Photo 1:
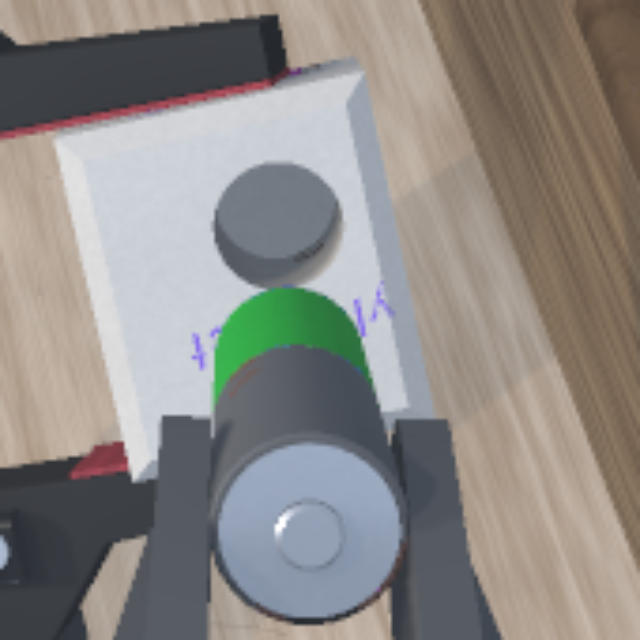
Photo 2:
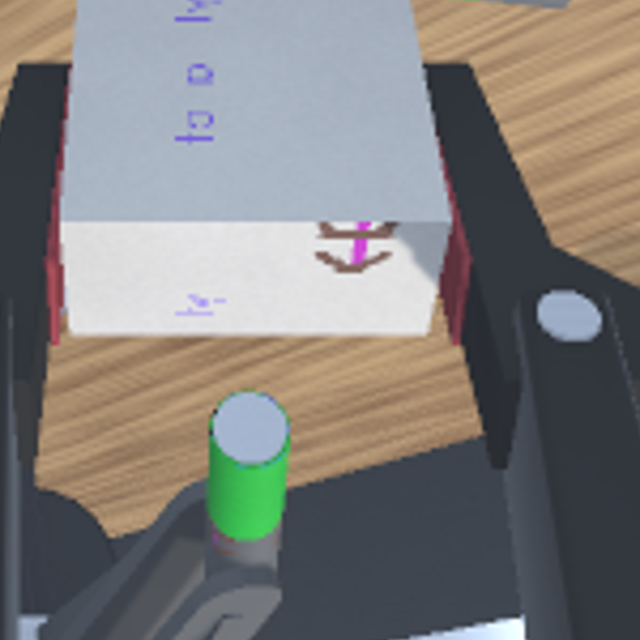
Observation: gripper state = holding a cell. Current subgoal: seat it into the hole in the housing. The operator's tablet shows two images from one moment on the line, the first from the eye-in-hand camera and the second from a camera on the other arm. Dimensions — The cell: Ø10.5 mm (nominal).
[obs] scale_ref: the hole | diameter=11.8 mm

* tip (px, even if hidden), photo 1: (288, 358)
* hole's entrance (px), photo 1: (278, 226)
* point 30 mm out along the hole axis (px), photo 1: (286, 284)
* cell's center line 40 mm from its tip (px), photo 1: (307, 511)
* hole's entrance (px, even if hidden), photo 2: (285, 189)
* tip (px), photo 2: (250, 427)
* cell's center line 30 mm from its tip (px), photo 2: (243, 532)
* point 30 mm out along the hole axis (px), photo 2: (272, 345)
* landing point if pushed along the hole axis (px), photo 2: (266, 194)
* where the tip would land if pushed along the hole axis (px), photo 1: (276, 249)
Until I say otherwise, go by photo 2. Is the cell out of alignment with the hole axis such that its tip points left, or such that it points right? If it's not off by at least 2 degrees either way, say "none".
none
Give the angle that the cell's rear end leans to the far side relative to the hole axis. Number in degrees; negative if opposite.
0
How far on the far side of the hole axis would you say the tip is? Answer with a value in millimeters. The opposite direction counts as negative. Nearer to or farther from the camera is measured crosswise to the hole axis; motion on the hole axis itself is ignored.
-1
